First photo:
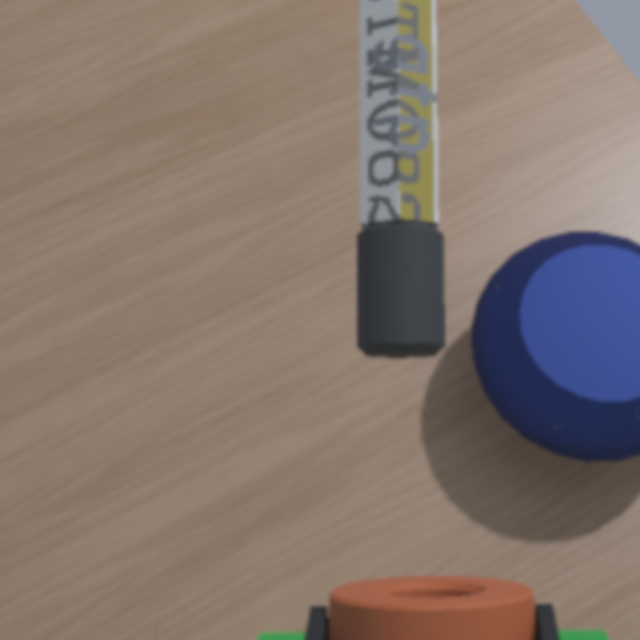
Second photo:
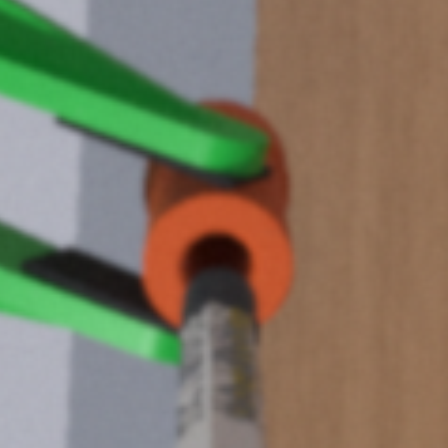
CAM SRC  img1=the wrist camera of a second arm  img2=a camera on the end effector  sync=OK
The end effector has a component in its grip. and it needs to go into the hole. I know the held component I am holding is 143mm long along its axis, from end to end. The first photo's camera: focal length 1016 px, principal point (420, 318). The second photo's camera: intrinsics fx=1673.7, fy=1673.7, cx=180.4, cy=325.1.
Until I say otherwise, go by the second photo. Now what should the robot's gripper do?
Shift the component 3.1 mm away from the viewer. Then slide it straight in.
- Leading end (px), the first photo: (401, 355)
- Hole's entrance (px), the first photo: (431, 589)
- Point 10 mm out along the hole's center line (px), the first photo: (430, 494)
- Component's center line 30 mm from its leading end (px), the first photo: (399, 90)
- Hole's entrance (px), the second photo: (218, 267)
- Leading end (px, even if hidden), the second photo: (219, 302)
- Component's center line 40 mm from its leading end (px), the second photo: (221, 421)
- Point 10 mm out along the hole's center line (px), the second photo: (219, 288)
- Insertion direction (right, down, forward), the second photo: [0.01, -0.33, 0.94]
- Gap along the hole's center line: 25.1 mm
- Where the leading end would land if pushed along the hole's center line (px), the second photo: (218, 246)
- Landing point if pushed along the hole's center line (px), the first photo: (403, 590)
